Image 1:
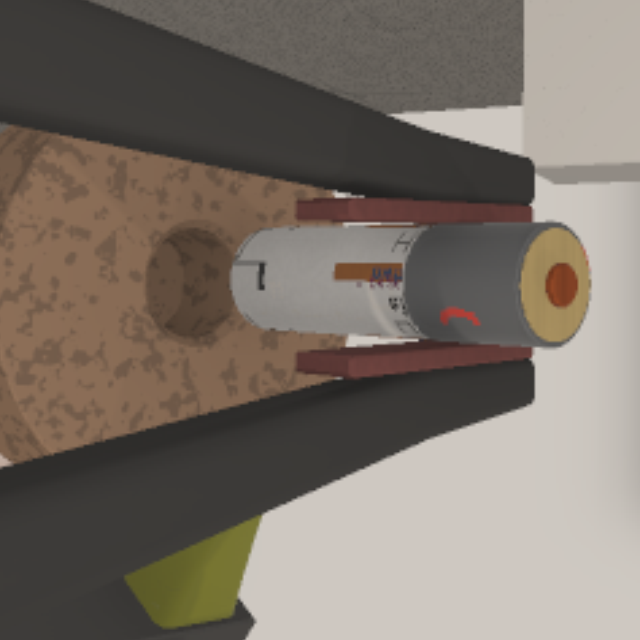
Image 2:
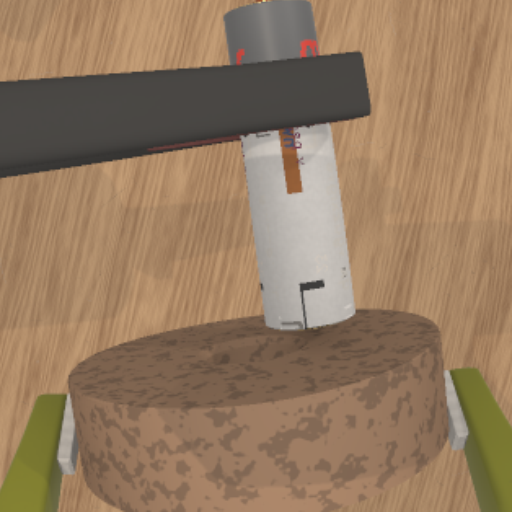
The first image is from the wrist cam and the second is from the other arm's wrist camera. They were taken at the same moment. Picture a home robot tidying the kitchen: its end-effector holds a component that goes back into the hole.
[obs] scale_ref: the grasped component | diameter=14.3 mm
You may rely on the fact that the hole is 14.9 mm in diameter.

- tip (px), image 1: (270, 278)
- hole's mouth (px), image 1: (199, 282)
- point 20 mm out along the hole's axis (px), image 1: (297, 284)
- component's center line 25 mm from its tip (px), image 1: (398, 281)
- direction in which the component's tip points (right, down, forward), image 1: [-0.77, 0.00, 0.64]
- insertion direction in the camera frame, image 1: [-0.77, 0.01, 0.63]
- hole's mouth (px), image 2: (252, 348)
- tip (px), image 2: (310, 320)
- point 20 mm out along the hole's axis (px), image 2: (235, 223)
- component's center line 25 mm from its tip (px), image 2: (290, 164)
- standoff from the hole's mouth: 2.9 mm
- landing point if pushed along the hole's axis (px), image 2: (312, 337)
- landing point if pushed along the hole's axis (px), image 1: (257, 278)

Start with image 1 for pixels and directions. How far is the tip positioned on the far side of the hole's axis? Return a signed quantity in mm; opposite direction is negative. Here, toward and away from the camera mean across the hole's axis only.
9.8

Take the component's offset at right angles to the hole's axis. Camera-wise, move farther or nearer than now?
Nearer

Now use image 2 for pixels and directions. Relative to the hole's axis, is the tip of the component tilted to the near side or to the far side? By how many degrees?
1° to the far side
